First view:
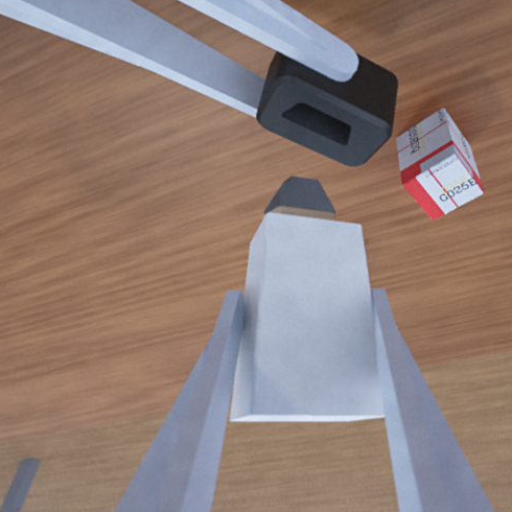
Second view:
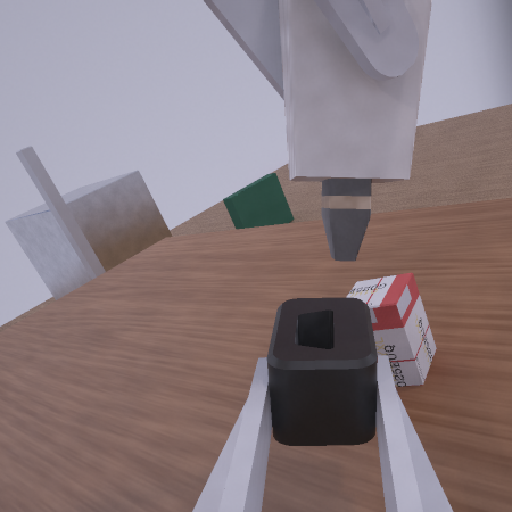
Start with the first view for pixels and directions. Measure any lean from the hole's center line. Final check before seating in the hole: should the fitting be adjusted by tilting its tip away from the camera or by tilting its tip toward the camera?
It should be adjusted by tilting its tip 6° away from the camera.

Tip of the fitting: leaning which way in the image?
Left

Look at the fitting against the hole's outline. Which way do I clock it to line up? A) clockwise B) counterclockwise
A

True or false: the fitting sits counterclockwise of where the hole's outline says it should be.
True.

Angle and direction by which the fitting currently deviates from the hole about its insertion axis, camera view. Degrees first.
7° counterclockwise

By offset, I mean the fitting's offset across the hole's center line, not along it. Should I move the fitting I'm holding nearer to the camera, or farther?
I should move it nearer.

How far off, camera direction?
7 mm too far from the camera.

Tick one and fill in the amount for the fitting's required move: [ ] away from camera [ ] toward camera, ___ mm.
Toward camera, 7 mm

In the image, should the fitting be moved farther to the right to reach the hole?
Yes

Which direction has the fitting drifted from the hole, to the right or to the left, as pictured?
It has drifted to the left.

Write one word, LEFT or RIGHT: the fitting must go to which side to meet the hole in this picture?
RIGHT
